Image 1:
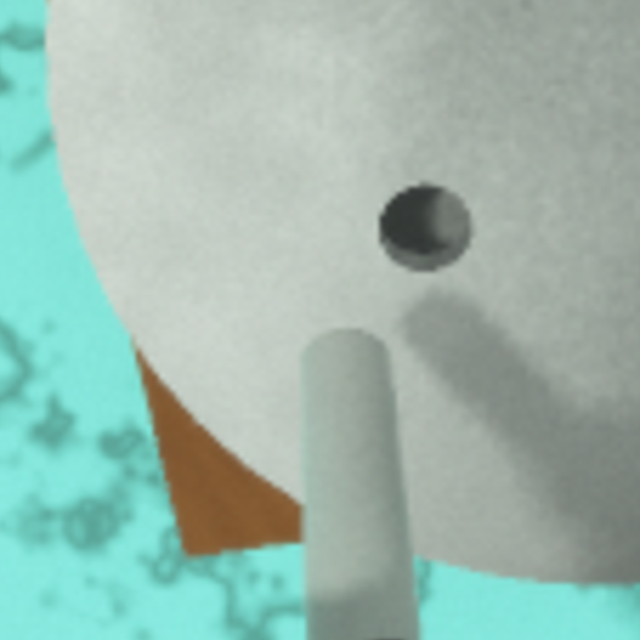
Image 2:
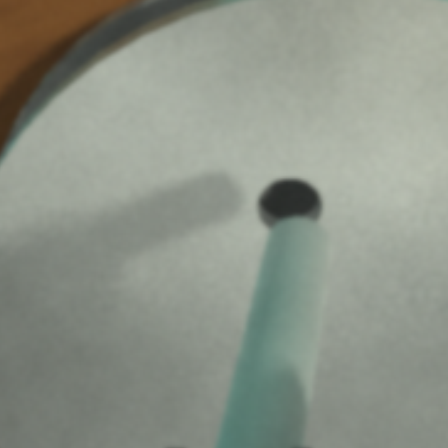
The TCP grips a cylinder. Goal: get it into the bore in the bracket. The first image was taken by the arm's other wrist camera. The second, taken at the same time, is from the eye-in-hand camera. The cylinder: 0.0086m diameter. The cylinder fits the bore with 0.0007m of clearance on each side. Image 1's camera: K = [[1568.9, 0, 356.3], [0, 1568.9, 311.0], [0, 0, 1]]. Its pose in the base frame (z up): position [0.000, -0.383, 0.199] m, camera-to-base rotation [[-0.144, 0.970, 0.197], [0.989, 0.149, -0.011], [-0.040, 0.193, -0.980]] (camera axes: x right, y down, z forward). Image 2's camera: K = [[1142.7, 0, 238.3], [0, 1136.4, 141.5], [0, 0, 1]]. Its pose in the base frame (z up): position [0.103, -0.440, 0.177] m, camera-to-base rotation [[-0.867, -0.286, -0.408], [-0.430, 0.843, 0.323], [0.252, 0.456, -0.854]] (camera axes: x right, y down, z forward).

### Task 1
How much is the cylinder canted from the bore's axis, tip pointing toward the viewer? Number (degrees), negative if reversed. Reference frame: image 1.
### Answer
8

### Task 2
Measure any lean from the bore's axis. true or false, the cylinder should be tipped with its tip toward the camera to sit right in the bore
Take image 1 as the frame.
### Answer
false

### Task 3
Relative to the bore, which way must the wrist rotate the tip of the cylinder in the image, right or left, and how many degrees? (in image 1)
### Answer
Right, 2 degrees

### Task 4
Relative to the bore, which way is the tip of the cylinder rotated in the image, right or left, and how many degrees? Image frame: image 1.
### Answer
Left, 2 degrees

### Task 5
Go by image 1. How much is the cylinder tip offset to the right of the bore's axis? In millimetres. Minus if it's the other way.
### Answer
-8.3

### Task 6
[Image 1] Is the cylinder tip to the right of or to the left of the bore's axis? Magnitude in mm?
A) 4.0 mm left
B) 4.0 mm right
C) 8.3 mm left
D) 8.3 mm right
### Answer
C

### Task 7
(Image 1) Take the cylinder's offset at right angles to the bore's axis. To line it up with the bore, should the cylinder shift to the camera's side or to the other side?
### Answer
the camera's side

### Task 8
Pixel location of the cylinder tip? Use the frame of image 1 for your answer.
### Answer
[346, 366]

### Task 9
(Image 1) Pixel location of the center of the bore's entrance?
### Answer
[425, 229]

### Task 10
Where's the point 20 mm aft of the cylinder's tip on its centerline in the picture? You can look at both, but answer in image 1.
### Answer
[355, 511]

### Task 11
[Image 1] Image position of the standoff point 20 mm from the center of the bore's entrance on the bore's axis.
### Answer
[433, 311]

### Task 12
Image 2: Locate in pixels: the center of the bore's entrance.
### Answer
[289, 206]

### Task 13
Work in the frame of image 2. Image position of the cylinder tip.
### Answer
[299, 246]

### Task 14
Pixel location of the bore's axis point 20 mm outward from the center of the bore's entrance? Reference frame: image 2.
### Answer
[295, 277]

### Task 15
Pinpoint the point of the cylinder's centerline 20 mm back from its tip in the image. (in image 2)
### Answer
[281, 335]

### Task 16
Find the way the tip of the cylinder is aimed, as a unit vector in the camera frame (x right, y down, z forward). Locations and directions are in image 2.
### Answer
[0.15, -0.43, 0.89]

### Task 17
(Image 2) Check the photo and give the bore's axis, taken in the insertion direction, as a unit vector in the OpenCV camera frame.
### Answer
[0.00, -0.43, 0.90]

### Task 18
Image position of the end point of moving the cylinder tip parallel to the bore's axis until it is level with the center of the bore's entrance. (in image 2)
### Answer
[290, 156]

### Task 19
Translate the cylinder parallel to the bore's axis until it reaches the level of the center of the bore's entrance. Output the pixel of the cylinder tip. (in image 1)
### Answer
[347, 252]
